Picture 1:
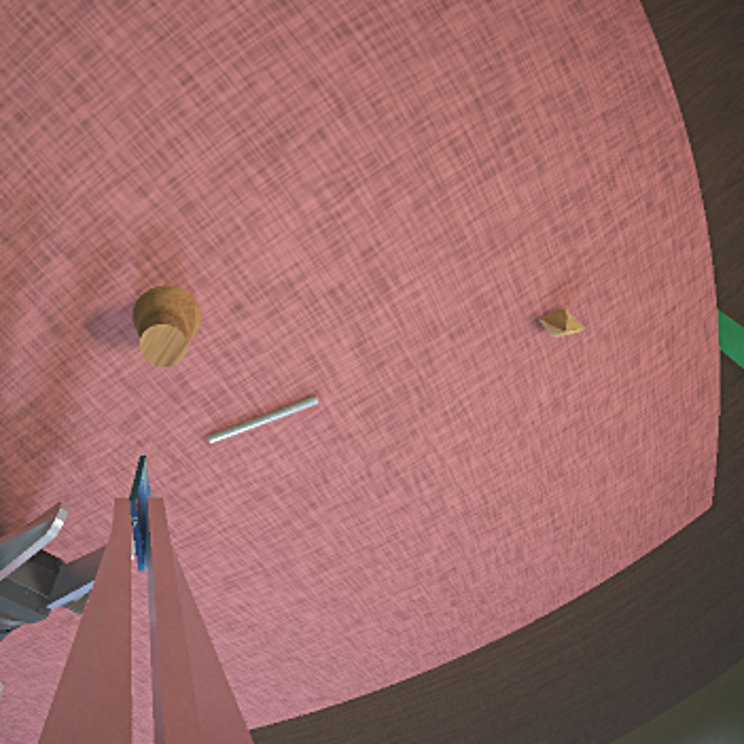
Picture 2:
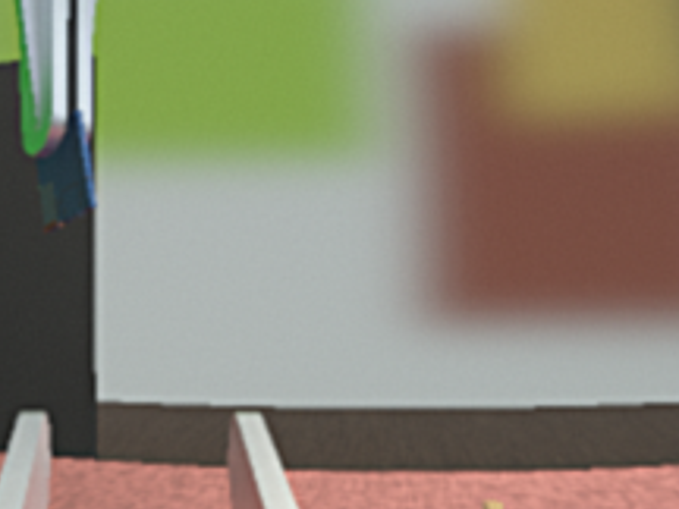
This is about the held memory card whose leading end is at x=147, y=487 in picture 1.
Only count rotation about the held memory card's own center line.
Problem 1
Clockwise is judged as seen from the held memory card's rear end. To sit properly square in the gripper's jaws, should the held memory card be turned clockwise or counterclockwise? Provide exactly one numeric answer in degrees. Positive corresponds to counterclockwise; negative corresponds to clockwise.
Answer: -6.9

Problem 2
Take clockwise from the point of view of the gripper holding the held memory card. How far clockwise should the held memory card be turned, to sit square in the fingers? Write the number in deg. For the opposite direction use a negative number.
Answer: +6.9

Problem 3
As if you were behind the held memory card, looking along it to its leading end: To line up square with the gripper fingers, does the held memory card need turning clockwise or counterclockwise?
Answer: Clockwise

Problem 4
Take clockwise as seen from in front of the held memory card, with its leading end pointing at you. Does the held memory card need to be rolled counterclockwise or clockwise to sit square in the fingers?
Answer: Counterclockwise
